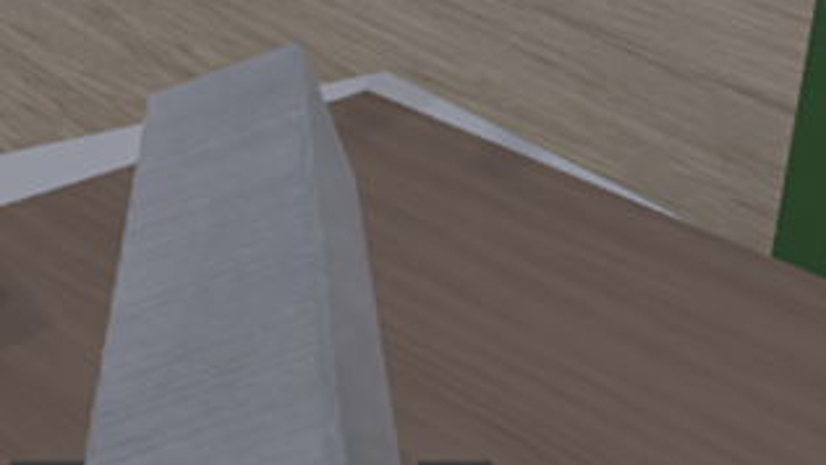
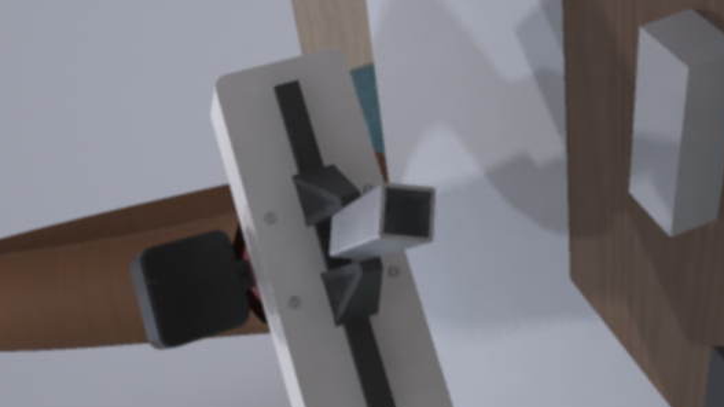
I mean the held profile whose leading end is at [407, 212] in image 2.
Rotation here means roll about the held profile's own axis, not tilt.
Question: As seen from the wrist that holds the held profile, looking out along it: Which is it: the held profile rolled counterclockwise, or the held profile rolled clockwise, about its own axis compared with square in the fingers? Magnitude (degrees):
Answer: Counterclockwise, 21 degrees
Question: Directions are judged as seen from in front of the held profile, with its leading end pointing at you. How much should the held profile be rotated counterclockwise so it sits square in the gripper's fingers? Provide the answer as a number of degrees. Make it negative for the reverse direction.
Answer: 21
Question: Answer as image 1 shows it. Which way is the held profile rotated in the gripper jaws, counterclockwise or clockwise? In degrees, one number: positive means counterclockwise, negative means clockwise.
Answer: 21
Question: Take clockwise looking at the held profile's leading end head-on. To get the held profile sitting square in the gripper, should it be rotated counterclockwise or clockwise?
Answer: Counterclockwise
